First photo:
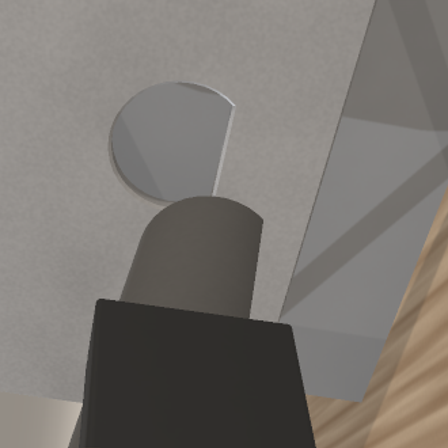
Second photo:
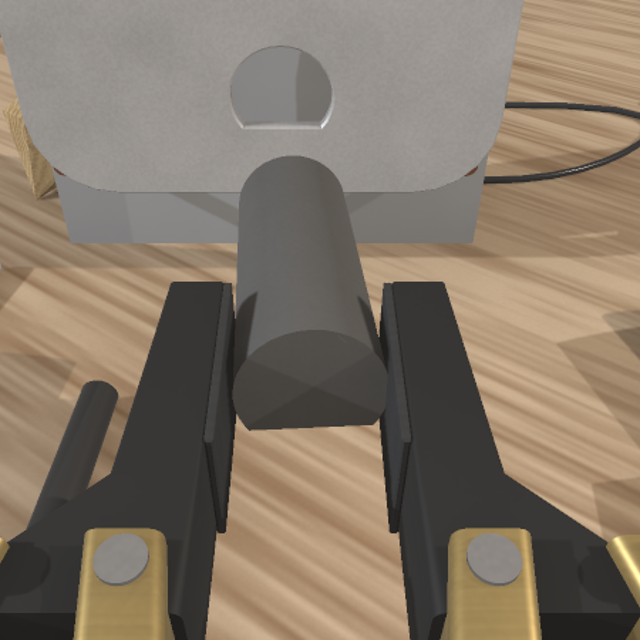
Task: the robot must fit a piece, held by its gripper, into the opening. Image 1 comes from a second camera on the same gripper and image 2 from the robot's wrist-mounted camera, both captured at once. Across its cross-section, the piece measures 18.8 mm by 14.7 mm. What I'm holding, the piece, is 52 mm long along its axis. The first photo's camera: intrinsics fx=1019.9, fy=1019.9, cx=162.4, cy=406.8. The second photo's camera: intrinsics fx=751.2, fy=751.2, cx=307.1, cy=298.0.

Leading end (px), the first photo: [209, 263]
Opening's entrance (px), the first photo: [179, 149]
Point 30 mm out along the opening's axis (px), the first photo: [176, 254]
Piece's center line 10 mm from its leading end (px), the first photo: [200, 302]
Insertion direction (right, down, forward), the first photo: [0.03, -0.66, 0.75]
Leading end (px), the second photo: [292, 205]
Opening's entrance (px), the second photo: [281, 97]
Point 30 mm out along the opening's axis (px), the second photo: [276, 171]
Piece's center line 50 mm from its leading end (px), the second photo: [310, 384]
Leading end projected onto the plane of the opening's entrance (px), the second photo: [294, 115]
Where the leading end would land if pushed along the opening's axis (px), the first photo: [207, 137]

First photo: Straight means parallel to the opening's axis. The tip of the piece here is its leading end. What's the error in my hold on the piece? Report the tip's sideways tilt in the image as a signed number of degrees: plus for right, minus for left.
7°

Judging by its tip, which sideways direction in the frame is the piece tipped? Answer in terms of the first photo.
Right

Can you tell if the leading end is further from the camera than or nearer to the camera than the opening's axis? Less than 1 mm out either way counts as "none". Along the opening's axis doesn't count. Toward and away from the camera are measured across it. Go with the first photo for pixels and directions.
Nearer

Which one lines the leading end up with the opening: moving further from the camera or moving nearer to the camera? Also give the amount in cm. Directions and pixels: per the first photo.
Further, 0.20 cm

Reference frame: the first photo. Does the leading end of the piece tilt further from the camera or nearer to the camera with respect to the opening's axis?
Further

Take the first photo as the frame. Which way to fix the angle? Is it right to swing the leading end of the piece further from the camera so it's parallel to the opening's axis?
No

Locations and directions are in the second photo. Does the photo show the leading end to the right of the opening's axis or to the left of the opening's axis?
Right

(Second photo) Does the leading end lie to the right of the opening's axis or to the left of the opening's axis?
Right

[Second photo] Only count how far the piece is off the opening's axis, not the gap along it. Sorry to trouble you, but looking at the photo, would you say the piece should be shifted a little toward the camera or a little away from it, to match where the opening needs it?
toward
